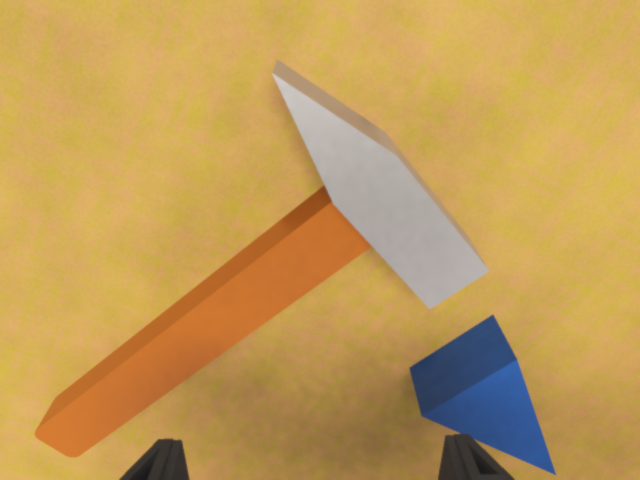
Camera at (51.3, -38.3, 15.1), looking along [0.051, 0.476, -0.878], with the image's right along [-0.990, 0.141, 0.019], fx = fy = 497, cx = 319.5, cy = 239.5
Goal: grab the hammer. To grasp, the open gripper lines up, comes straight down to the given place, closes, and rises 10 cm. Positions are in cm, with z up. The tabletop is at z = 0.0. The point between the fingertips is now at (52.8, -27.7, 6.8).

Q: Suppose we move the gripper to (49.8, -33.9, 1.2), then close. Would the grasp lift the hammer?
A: Yes.
